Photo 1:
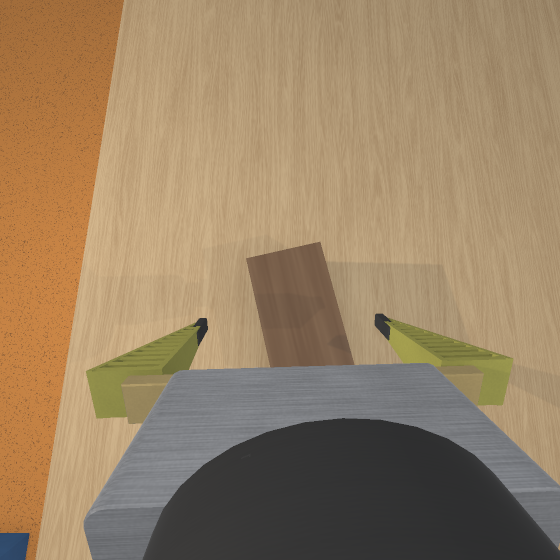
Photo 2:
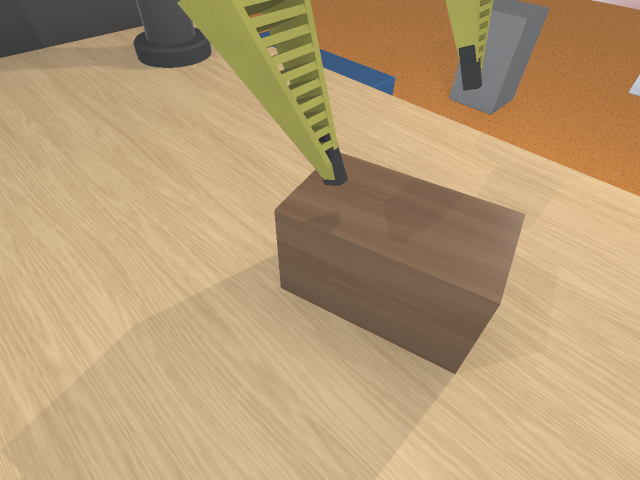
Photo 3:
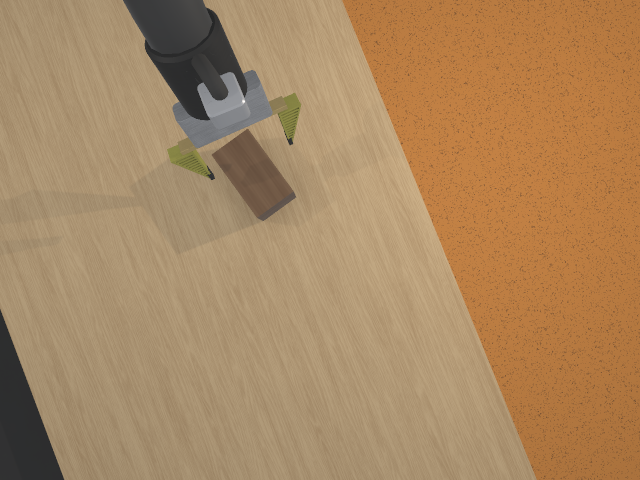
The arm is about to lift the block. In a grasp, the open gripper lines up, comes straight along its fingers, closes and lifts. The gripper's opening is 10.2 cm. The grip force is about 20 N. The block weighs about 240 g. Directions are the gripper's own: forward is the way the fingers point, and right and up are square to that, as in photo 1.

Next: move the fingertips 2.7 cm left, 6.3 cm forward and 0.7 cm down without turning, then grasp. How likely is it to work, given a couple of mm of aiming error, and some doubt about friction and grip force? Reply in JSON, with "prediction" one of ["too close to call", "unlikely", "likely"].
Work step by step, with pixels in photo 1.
Open fingertips: (193, 301) and (314, 298)
Their height above the table: 4.1 cm
Way in: a finger hits the block at (320, 312).
Answer: {"prediction": "unlikely"}

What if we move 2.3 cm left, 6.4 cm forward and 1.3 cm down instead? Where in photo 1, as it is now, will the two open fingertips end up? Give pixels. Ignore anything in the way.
(199, 307) and (318, 304)

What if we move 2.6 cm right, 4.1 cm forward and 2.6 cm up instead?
(254, 267) and (391, 264)
